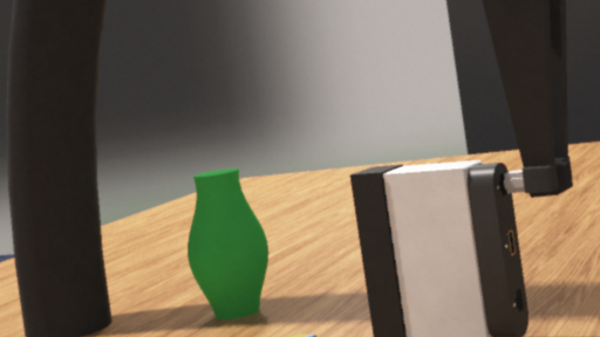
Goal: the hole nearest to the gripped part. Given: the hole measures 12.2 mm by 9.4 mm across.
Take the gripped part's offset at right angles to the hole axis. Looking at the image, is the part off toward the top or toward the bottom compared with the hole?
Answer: It's off toward the top of the image.
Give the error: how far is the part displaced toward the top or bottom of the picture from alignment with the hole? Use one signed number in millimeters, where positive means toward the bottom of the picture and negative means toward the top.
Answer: -1.0 mm
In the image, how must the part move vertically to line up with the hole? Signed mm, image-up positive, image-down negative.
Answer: -1.0 mm
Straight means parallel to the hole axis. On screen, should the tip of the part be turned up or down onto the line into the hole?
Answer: up
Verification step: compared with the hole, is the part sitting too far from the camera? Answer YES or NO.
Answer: YES
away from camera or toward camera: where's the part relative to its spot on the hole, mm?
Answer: away from camera, 3.2 mm
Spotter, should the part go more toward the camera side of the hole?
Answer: Yes
